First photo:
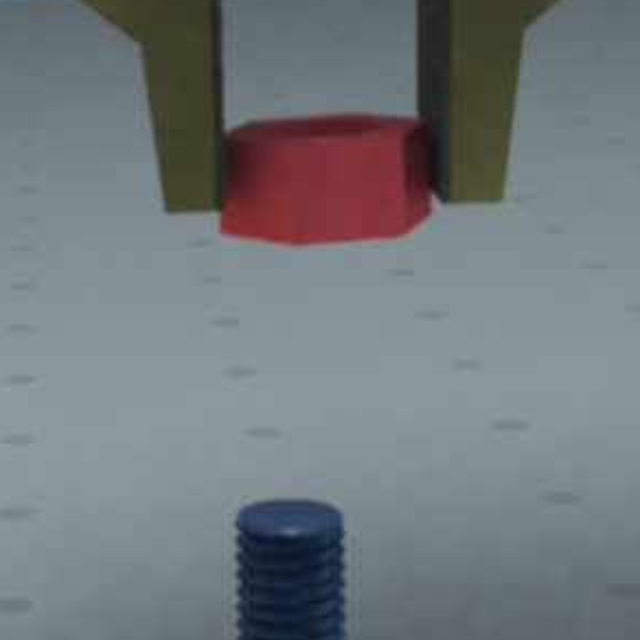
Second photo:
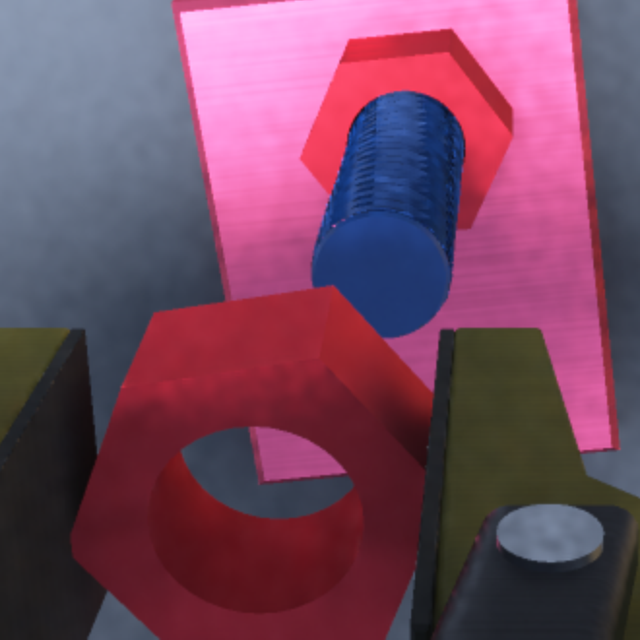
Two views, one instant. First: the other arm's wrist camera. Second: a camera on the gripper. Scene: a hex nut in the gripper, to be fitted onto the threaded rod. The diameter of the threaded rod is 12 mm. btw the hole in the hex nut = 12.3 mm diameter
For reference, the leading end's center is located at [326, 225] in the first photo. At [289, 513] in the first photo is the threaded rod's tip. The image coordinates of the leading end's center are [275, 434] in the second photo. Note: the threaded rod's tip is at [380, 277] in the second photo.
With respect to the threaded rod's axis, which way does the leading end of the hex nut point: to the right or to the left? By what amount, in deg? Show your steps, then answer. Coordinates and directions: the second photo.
Leading end at [275, 434]
10 mm back along its center line: [256, 520]
If it were straight, that would be at [251, 519]
The difference has a component of 5.0 px to the right
At about 17.57 px/mm, that's 5.0 / 17.57 = 0.3 mm
Its back end leans asin(0.3 / 10) = 2° that way, so its leading end points to the left
=> 2° left
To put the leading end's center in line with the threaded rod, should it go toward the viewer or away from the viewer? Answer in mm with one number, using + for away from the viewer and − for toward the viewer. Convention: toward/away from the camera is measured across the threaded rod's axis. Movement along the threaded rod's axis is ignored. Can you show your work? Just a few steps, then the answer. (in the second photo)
The second photo: leading end at [275, 434], threaded rod at [380, 277]
The first photo: leading end at [326, 225], threaded rod at [289, 513]
Let g be the gap along the axis, d the offset away from the second photo's camera, and s the offset to the right in the second photo
s ≈ -4.6 mm
In the second photo it looks 10.9 mm out along the axis: 0.4 g + 0.92 d + 0.04 s = 10.9
In the first photo it looks 29.7 mm out along the axis: 0.95 g + 0.3 d + 0.05 s = 29.7
Solving: g = 32.1 mm, d = -1.9 mm
=> 1.9
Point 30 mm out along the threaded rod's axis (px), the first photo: [285, 241]
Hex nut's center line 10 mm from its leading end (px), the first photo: [322, 130]
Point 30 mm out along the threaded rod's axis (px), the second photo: [344, 458]
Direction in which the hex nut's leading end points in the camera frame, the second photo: [-0.03, -0.34, 0.94]
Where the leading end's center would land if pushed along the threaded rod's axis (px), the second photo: [330, 245]
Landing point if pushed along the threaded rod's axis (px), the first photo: [329, 521]
